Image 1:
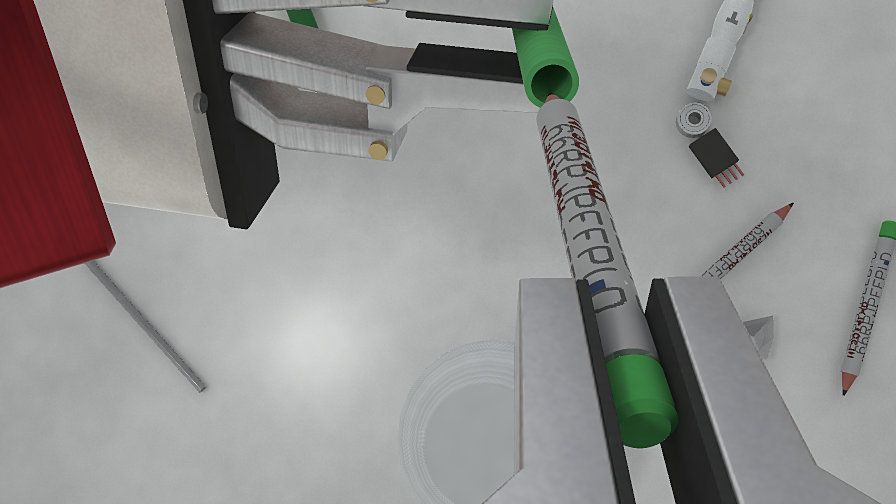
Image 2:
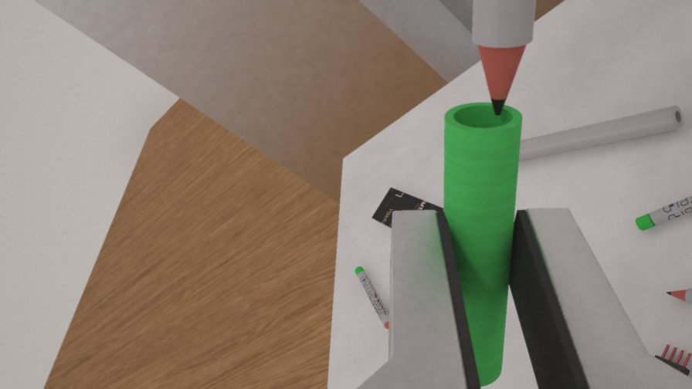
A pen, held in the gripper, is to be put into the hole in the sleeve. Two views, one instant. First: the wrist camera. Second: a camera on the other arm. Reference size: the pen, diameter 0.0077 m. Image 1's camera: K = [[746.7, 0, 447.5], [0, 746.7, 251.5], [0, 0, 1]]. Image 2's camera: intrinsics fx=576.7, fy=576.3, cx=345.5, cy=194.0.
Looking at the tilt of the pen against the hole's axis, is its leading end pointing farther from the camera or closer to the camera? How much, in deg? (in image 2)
0.0 degrees
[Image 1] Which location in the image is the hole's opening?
(551, 84)
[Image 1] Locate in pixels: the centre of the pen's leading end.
(550, 94)
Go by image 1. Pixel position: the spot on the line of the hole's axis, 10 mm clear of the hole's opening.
(558, 106)
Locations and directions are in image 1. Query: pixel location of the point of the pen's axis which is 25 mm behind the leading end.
(567, 155)
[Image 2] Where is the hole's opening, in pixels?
(482, 116)
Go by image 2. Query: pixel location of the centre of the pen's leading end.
(497, 114)
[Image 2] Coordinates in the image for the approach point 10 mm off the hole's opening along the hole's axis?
(486, 45)
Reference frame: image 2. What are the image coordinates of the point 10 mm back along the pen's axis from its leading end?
(501, 43)
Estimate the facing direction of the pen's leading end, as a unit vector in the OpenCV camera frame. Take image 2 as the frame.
[0.08, 0.86, 0.50]
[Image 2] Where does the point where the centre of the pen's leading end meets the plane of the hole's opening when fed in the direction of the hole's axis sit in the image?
(497, 115)
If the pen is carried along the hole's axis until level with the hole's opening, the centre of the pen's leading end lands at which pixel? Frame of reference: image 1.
(550, 94)
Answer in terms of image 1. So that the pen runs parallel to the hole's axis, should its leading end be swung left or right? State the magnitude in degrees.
0.0 degrees
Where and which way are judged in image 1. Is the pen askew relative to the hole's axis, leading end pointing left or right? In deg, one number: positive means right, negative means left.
0.0
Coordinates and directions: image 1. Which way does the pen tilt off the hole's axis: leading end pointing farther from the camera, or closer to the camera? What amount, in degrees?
0.0 degrees
